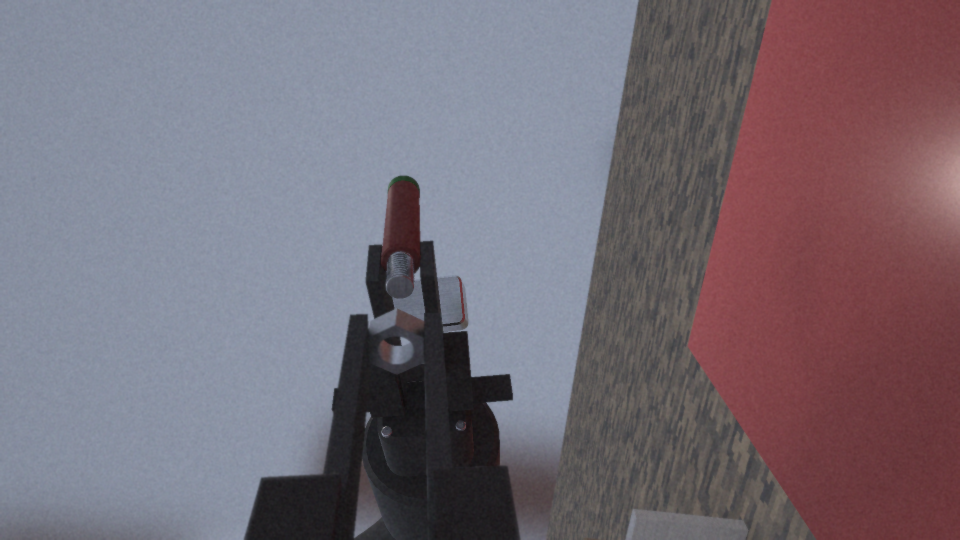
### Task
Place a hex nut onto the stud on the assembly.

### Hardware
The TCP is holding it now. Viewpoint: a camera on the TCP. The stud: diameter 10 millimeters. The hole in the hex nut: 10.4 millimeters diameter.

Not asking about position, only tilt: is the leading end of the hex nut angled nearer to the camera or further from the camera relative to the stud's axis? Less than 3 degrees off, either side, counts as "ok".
ok
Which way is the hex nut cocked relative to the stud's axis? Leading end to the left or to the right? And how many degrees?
right, 2 degrees
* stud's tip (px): x=399, y=287
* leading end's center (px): x=397, y=332
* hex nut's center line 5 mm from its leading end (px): x=396, y=343
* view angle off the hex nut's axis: 37 degrees
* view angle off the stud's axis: 32 degrees
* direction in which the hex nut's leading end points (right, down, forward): [-0.06, -0.51, 0.86]
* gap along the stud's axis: 26.0 mm
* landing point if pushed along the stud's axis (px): x=399, y=287
